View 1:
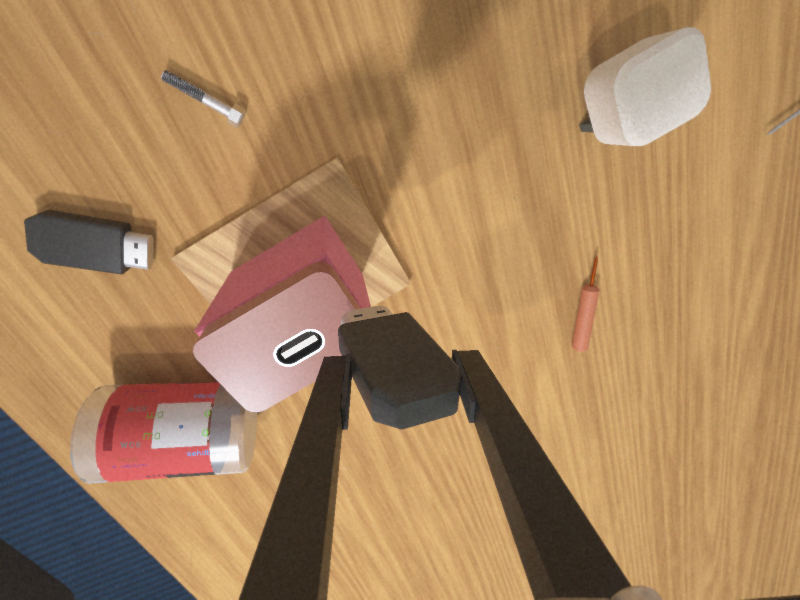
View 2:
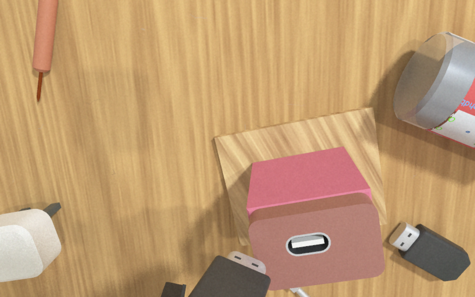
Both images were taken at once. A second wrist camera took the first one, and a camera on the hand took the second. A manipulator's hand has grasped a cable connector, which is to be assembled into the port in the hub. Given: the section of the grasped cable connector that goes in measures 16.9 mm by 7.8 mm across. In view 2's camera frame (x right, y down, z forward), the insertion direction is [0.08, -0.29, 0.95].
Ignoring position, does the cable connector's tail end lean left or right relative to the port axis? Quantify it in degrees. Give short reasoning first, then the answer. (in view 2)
Tip at (246,263)
20 mm back along its center line: (232,290)
If it were straight, that would be at (243,295)
The difference has a component of 10.1 px left
At about 2.74 px/mm, that's 10.1 / 2.74 = 3.7 mm
Its tail end leans asin(3.7 / 20) = 11° that way, so its tip points right
Answer: 11 degrees left

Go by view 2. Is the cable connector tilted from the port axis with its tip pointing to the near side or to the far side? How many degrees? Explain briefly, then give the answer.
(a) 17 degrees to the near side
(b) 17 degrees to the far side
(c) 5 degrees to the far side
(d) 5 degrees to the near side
Tip at (246,263)
20 mm back along its center line: (232,290)
If it were straight, that would be at (243,295)
The difference has a component of 4.3 px to the near side
At about 2.33 px/mm, that's 4.3 / 2.33 = 1.8 mm
Its tail end leans asin(1.8 / 20) = 5° that way, so its tip points to the far side
Answer: c

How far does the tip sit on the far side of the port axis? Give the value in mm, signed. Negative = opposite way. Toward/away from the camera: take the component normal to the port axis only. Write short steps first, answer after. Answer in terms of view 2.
View 2: tip at (246,263), port at (308,244)
View 1: tip at (365,318), port at (299,348)
Let g be the gap along the axis, d the offset away from view 2's camera, and s the offset to the right in view 2
s ≈ -25.8 mm
In view 2 it looks 4.4 mm out along the axis: 0.52 g + 0.84 d + 0.13 s = 4.4
In view 1 it looks -11.1 mm out along the axis: 0.5 g - 0.75 d + 0.43 s = -11.1
Solving: g = 7.2 mm, d = 4.8 mm
Answer: +4.8

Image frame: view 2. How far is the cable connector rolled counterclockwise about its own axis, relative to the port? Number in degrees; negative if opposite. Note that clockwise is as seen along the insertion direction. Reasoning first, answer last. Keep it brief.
Across its tip, its midline runs from (228,256) to (265,271)
Matched to the port, that would run from (227,264) to (266,262)
So it's rolled about 28° clockwise
Answer: -28

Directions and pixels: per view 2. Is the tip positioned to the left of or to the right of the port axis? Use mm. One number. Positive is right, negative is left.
-25.8

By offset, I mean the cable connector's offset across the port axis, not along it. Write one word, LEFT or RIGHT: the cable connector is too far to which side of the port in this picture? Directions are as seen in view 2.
LEFT
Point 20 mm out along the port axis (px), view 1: (295,381)
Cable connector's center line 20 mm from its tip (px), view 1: (386,348)
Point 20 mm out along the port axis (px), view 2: (313,272)
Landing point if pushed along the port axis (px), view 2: (247,254)
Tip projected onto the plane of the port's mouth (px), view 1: (363,309)
